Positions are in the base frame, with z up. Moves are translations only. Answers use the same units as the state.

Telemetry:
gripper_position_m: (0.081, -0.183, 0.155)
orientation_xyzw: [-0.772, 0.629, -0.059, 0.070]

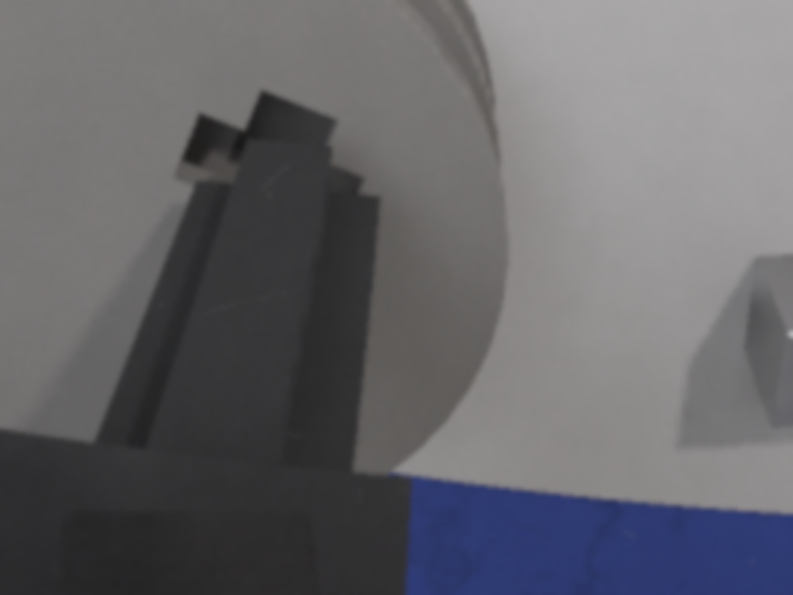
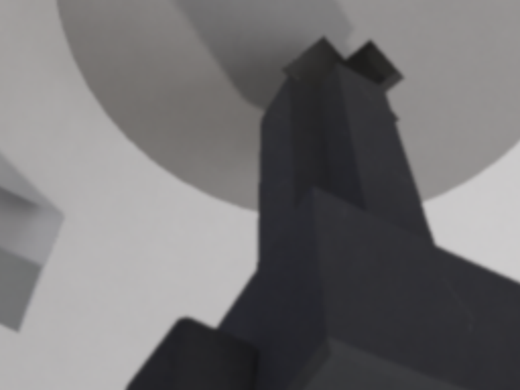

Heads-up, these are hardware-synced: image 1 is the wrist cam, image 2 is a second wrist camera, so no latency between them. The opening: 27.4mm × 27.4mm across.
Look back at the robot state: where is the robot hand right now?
(0.081, -0.183, 0.155)
